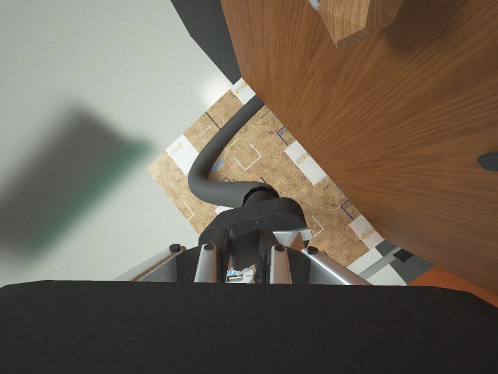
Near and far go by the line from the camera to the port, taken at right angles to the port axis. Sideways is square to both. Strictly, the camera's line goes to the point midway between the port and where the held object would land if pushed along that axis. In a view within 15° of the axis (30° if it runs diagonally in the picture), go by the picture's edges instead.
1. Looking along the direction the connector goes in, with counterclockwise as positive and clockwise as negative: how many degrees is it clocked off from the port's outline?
30°
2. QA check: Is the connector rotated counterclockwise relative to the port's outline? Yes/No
Yes
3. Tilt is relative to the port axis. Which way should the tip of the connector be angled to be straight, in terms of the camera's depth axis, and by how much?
Toward the camera, 25°
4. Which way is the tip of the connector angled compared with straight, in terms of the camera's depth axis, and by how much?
Away from the camera, 25°
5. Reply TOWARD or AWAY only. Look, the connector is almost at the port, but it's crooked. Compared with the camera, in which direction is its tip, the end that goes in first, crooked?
AWAY
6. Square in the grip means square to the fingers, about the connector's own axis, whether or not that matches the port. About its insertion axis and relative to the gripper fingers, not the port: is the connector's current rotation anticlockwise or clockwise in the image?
anticlockwise
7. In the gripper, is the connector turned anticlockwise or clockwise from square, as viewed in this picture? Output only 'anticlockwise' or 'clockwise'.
anticlockwise
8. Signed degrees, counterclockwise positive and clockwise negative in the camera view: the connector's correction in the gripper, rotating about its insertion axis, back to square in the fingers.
-25°
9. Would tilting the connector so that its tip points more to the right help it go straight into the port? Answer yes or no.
yes
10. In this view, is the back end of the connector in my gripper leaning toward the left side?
No
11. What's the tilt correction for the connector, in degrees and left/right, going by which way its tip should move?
11° right
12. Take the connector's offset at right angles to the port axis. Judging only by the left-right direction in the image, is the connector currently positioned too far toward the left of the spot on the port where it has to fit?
No
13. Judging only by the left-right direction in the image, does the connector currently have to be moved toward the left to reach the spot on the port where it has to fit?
Yes
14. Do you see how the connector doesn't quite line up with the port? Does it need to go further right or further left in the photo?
It needs to go further left.
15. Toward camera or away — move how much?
4.8 mm away from the camera.
